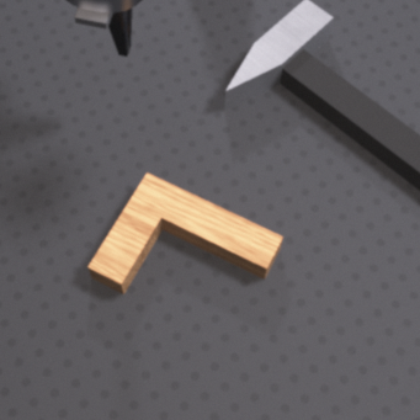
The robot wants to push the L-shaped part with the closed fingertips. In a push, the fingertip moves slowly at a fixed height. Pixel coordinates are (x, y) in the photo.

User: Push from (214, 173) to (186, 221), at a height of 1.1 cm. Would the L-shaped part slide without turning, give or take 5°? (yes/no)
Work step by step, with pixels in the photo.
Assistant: In the photo, it goes mostly down.
The center of mass is at (178, 232).
The push's line passes through the center of mass.
Pushing down, through the center of mass, slides it with almost no turn.
Answer: yes
